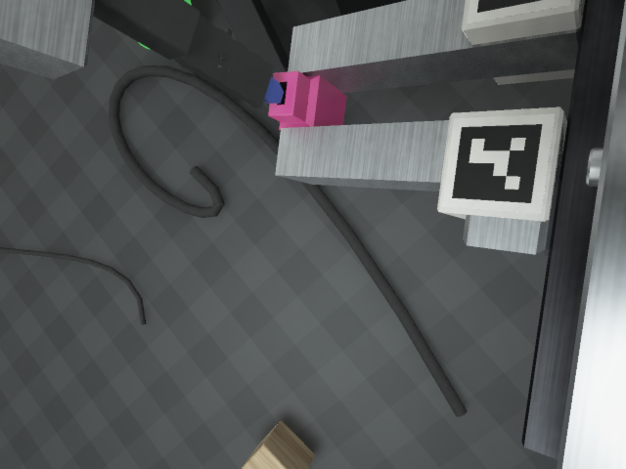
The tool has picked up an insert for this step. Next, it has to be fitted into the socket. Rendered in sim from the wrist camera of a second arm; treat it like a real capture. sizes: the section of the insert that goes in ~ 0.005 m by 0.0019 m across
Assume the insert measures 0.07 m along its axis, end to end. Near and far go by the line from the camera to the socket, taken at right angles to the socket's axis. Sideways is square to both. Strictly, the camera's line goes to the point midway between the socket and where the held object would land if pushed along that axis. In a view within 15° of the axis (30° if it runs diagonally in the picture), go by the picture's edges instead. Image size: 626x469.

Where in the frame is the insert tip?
(280, 97)

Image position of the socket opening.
(282, 93)

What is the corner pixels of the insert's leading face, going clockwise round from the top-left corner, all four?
(280, 92), (283, 92), (280, 103), (277, 103)

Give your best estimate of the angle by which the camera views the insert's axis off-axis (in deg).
58.1 deg

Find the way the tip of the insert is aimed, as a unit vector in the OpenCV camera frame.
[0.68, 0.24, 0.69]

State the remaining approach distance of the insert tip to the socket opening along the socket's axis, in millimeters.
0.5 mm

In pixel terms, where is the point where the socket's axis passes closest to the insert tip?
(280, 92)

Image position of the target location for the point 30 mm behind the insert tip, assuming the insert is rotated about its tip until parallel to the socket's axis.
(178, 38)

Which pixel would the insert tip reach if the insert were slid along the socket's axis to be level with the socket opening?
(281, 98)

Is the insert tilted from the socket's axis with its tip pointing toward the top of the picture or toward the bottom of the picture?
down

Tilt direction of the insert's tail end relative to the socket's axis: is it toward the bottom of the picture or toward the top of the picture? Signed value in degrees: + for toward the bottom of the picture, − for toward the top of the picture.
-1.9

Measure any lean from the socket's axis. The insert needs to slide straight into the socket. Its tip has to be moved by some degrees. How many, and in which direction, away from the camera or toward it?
18.8 degrees, away from the camera.

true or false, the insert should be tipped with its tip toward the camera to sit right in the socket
false

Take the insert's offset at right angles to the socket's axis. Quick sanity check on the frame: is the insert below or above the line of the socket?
Below

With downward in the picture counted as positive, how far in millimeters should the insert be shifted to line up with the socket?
-1.0 mm
